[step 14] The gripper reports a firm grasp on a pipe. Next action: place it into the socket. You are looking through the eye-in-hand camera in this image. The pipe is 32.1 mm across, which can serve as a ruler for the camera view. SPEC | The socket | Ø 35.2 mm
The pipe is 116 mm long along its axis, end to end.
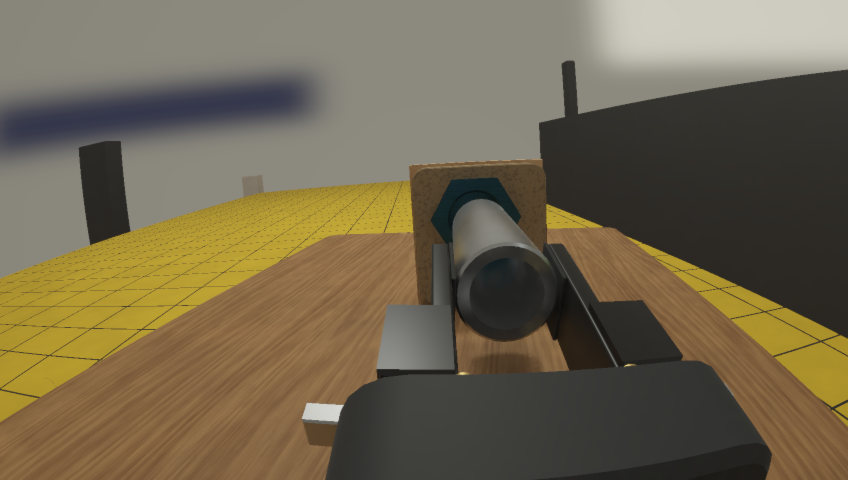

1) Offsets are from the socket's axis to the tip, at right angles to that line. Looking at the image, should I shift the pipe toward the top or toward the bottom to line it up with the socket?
Shift it toward the bottom of the image.
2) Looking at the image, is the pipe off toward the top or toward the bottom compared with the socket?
It's off toward the top of the image.
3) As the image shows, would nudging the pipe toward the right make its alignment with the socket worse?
No
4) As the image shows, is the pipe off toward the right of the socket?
No
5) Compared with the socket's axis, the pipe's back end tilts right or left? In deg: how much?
Left, 2°
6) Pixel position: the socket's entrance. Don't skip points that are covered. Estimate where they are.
[476, 218]
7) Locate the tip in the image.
[481, 227]
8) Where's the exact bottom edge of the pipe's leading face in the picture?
[480, 255]
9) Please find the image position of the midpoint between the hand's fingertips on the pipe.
[496, 271]
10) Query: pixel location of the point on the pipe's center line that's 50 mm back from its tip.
[488, 247]
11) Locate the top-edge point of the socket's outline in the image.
[476, 192]
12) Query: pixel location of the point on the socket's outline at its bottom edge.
[475, 244]
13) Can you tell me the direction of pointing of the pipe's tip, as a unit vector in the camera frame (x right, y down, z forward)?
[0.04, -0.21, 0.98]
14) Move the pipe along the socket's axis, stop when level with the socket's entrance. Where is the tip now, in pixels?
[473, 215]
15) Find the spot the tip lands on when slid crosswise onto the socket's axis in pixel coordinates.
[484, 231]
